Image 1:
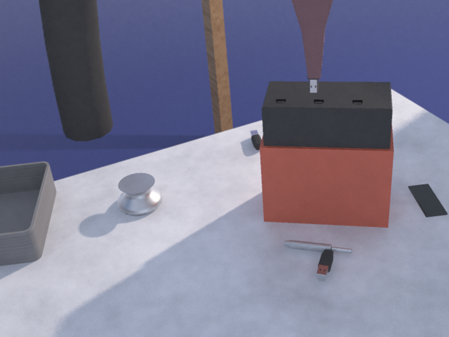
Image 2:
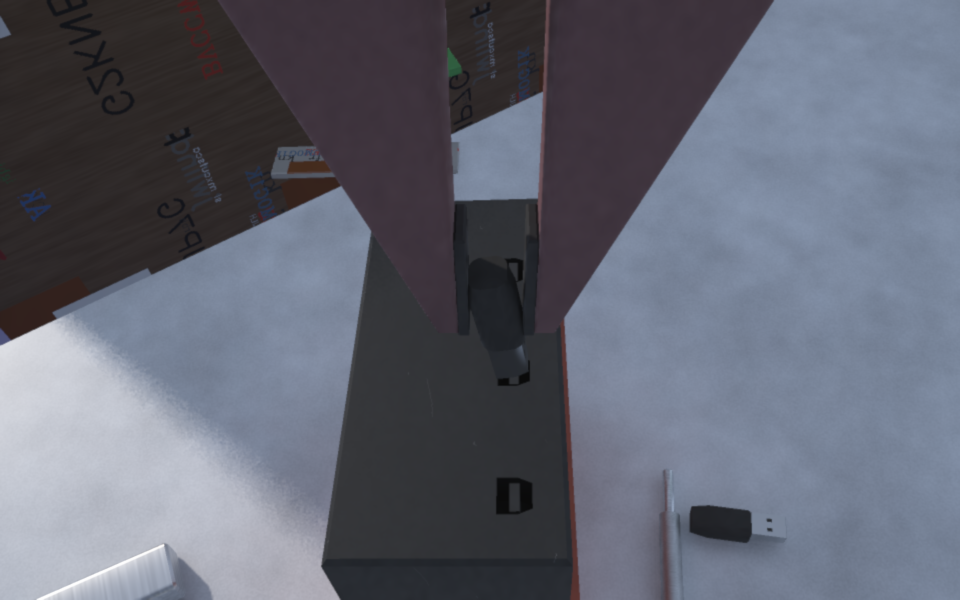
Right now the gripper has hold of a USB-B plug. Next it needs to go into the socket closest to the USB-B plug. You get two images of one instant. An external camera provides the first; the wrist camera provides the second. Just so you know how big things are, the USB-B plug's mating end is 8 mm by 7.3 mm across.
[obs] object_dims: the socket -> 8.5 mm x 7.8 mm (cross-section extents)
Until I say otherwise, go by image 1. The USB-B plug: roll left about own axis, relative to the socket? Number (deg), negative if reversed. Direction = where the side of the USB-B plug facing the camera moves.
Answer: 0
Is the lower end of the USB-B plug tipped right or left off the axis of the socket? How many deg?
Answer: 1 degree left
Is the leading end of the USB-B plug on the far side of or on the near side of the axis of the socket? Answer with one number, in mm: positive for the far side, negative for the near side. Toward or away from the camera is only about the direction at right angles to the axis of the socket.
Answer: 0.3
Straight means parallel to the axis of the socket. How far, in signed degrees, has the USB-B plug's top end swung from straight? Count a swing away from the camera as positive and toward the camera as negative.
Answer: +7°
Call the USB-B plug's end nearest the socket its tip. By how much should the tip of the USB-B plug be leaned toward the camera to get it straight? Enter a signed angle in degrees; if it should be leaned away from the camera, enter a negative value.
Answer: -7°
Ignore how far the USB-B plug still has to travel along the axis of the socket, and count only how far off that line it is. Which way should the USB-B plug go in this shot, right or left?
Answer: It should go right.
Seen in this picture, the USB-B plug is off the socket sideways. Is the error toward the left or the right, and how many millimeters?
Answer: Toward the left, 4.2 mm
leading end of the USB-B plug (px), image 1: [313, 91]
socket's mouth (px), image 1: [318, 101]
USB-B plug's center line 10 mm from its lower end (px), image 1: [313, 80]
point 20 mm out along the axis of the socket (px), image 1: [318, 80]
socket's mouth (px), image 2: [513, 370]
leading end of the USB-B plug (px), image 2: [512, 363]
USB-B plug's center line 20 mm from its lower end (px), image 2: [497, 310]
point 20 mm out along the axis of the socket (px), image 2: [511, 320]
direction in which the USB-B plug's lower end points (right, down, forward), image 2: [0.18, 0.62, 0.76]
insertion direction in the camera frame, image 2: [0.06, 0.63, 0.78]
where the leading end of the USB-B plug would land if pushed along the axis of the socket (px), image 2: [513, 385]
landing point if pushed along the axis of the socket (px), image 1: [313, 101]
